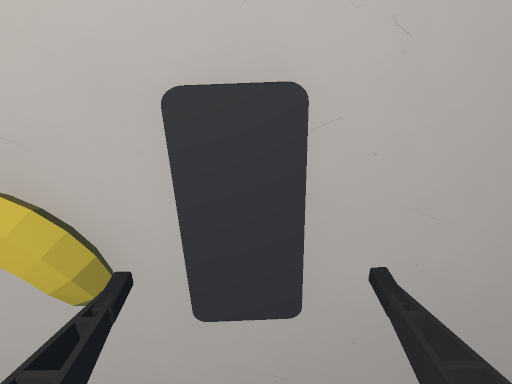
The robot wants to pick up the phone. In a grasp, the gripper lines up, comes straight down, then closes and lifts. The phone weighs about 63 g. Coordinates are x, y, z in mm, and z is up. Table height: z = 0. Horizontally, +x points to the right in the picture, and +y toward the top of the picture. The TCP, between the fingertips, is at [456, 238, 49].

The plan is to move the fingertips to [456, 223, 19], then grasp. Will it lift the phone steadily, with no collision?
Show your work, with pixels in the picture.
Open fingertips: [158, 263] and [346, 260]
Their height above the table: 19 mm
Way in: clear.
Between the pads: nothing. They close 11 mm short of it.
Answer: No.
